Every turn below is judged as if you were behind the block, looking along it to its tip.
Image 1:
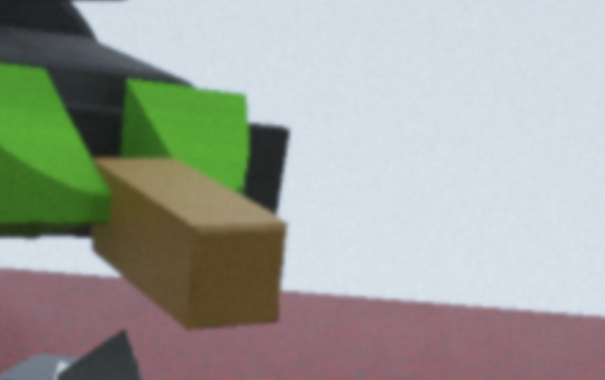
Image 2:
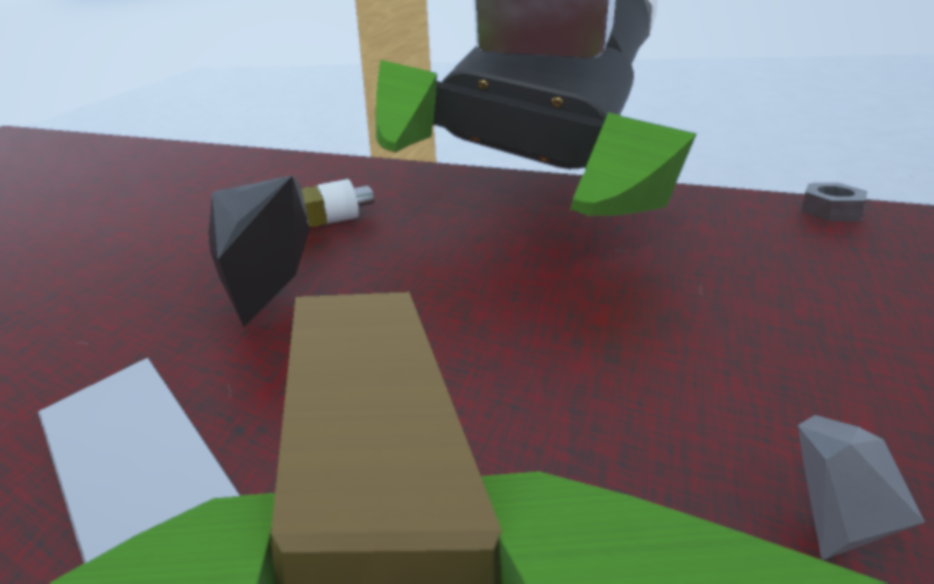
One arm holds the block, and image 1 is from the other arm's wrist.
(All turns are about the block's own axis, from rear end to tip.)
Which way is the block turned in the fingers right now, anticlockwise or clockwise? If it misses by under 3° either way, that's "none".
clockwise
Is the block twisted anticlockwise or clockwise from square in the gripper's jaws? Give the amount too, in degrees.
clockwise, 4°
